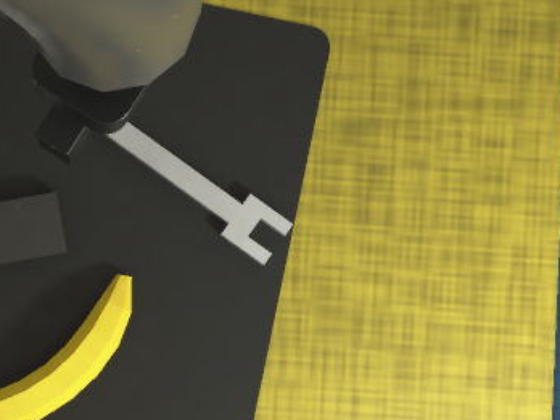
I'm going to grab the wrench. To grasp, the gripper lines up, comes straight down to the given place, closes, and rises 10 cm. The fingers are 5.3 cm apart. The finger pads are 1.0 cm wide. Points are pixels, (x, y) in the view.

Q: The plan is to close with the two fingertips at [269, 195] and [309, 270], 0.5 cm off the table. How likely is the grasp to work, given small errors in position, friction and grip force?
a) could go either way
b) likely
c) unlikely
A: c
